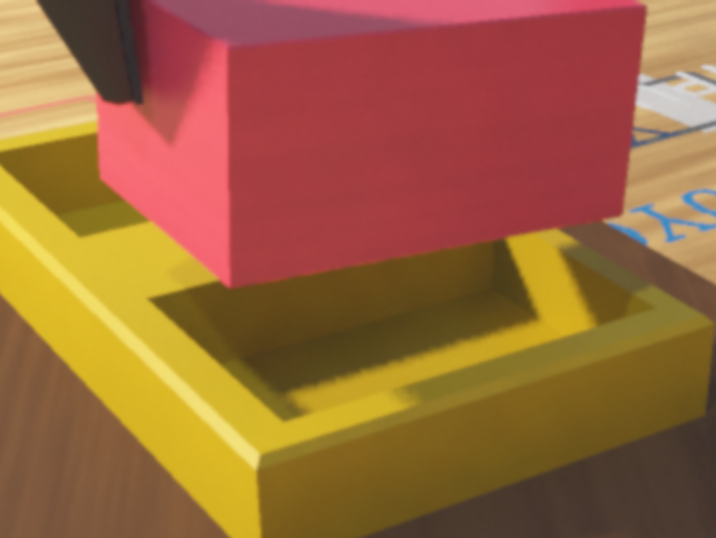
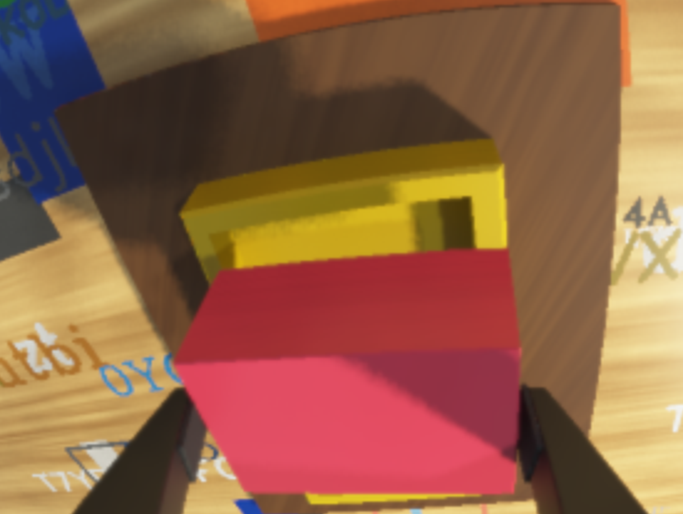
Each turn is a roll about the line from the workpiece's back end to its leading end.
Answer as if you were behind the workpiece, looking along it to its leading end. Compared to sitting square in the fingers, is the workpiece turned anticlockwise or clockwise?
anticlockwise
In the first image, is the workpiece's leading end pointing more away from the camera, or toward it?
away
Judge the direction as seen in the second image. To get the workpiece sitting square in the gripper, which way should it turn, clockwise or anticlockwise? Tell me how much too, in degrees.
10° clockwise
